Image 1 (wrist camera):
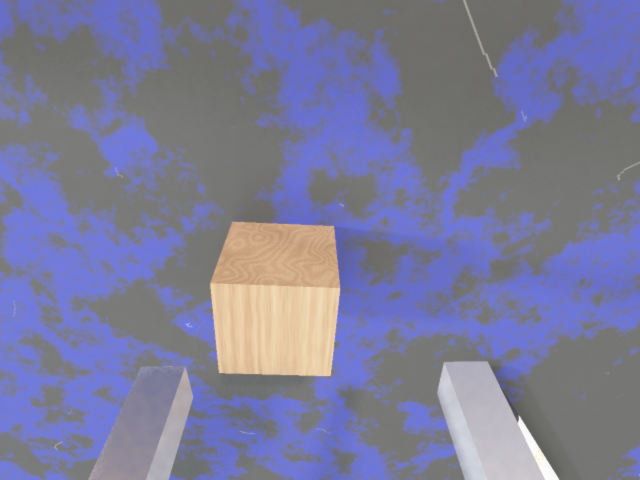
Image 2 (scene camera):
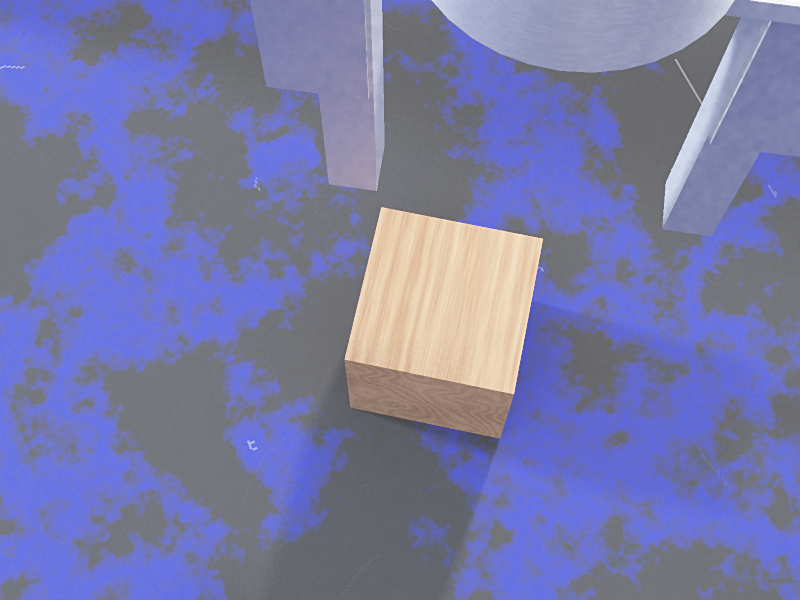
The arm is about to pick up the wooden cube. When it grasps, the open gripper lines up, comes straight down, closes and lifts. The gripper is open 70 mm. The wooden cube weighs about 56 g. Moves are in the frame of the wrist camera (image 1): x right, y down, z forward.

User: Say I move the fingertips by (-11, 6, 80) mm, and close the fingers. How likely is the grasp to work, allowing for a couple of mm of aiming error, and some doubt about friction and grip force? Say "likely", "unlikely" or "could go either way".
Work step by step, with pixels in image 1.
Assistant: Open fingertips: (220, 335) and (366, 333)
Their height above the table: 16 mm
Way in: clear.
The fingers overlap it by 30 mm from their tips.
They meet a corner or a slope.
That's too steep for friction to hold.
Answer: unlikely
